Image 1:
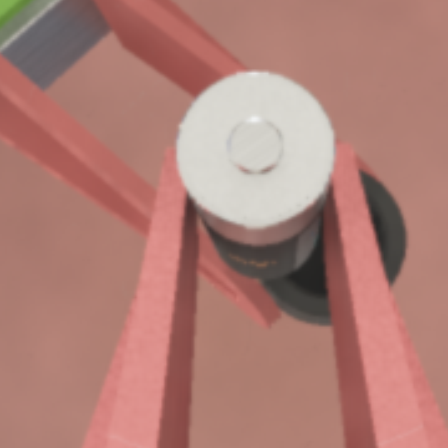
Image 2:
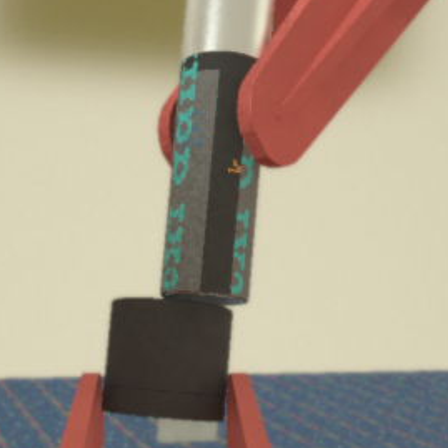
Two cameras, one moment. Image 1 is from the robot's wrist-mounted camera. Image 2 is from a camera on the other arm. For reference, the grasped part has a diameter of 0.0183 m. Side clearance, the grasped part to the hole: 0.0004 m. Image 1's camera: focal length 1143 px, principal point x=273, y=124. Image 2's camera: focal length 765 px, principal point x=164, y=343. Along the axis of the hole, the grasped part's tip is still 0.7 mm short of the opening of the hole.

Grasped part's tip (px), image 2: x=203, y=299
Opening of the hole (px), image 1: x=329, y=238

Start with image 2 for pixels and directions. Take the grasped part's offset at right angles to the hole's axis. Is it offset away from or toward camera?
Toward

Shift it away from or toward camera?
Away
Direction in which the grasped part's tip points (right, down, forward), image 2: [-0.09, 0.99, -0.07]

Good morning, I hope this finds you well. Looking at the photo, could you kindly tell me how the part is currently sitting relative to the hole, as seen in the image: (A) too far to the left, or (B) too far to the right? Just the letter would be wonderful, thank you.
B

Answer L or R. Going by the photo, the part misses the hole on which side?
R
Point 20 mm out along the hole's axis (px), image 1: x=333, y=220
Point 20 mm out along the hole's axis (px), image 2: x=180, y=215
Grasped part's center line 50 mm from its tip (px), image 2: x=224, y=63

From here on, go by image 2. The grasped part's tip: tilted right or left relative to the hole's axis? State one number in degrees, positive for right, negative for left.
0
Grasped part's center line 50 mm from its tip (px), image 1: x=258, y=171

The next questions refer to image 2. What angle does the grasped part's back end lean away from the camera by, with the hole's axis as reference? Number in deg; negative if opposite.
1

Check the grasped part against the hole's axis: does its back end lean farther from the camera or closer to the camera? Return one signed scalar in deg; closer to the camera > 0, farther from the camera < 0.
-1
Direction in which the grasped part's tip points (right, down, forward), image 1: [0.01, 0.22, 0.97]
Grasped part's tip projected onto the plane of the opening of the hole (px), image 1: x=264, y=226
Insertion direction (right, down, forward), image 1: [0.01, 0.23, 0.97]
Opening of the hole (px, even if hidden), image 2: x=172, y=305
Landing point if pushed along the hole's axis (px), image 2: x=203, y=303
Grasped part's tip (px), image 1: x=263, y=225
